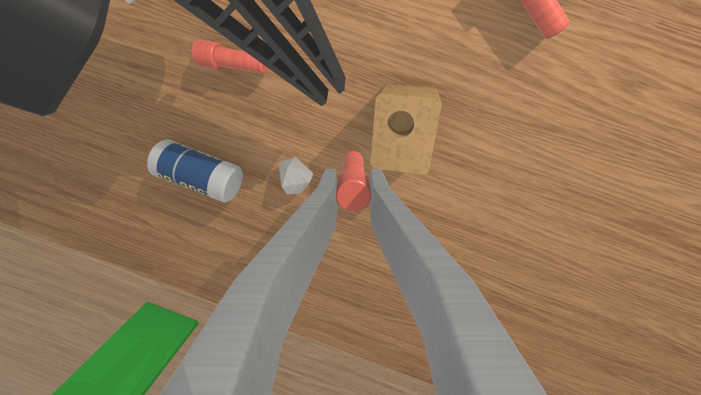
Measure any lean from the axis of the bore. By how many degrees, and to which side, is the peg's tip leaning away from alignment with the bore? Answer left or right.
10.4 degrees, left
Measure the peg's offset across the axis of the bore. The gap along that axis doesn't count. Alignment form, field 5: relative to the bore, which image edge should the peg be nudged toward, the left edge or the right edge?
Right edge
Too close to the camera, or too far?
Too far.
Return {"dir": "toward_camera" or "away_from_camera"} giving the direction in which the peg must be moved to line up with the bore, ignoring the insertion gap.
{"dir": "toward_camera"}
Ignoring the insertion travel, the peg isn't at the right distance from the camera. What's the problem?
It's too far from the camera.
